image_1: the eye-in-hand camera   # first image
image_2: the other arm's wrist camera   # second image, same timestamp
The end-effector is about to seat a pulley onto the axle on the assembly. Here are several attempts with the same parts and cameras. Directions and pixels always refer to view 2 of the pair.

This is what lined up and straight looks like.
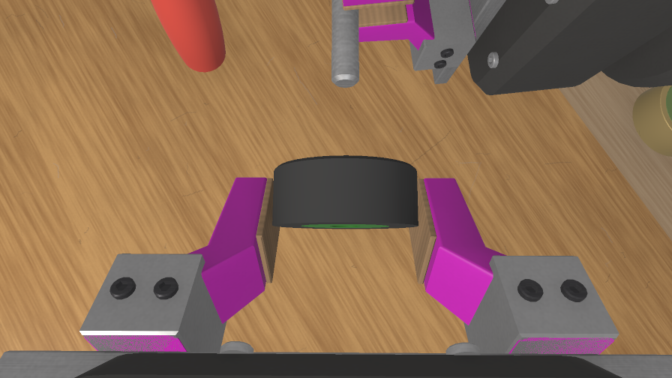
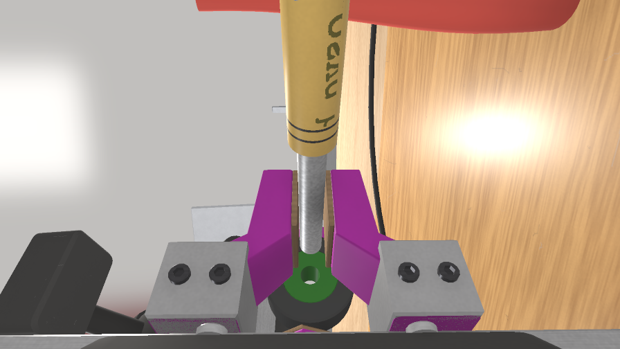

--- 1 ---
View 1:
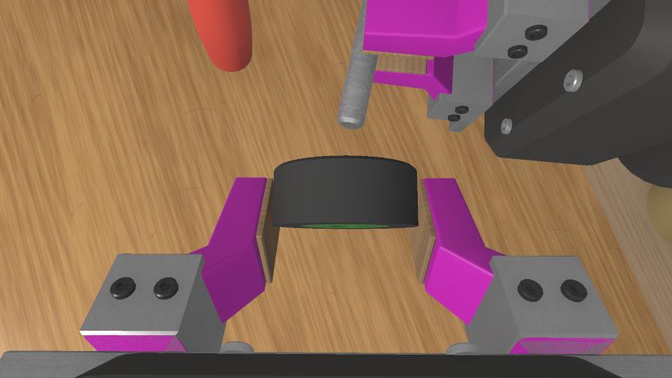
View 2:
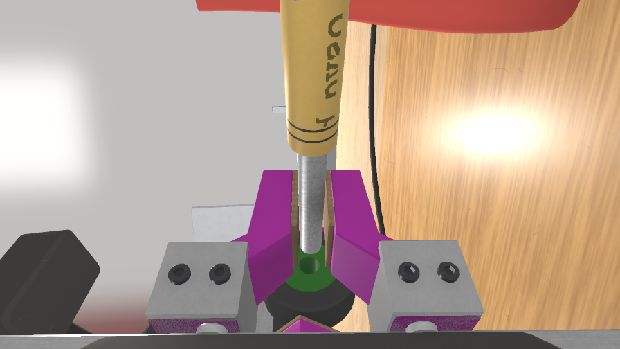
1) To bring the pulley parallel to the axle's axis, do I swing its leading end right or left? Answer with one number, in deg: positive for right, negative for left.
1
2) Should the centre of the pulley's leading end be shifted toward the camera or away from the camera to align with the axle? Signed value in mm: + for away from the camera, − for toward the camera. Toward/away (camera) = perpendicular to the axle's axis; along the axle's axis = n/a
1.4
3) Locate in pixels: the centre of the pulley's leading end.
(309, 265)
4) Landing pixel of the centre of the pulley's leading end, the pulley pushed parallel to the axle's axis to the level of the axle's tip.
(309, 249)
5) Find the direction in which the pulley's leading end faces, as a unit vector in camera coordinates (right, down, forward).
[0.00, -0.78, -0.62]

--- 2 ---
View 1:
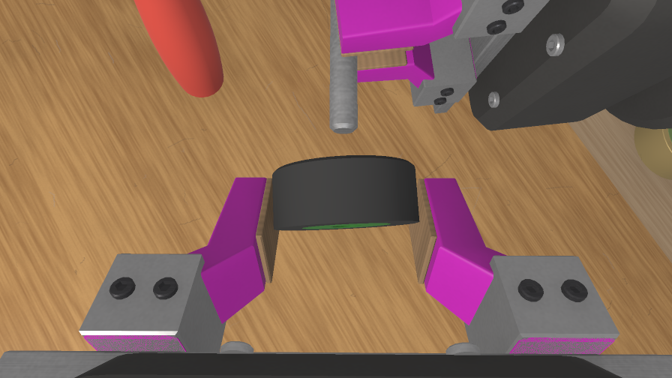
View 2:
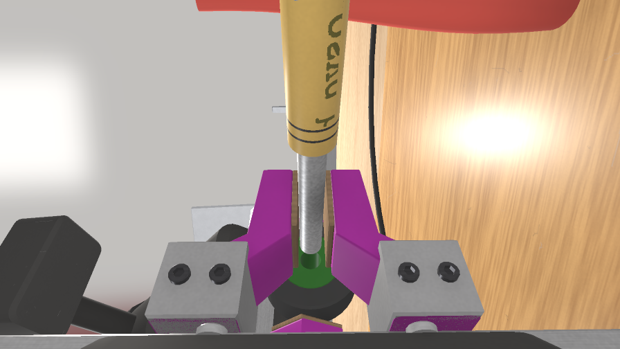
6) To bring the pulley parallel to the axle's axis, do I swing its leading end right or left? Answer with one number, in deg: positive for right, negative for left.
0
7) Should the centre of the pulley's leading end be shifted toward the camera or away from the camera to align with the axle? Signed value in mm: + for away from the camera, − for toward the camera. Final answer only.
0.0
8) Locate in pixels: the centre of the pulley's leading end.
(310, 259)
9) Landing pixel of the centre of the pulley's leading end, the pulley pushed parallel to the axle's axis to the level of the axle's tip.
(310, 245)
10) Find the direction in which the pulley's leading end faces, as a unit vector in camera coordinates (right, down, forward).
[0.00, -0.68, -0.73]
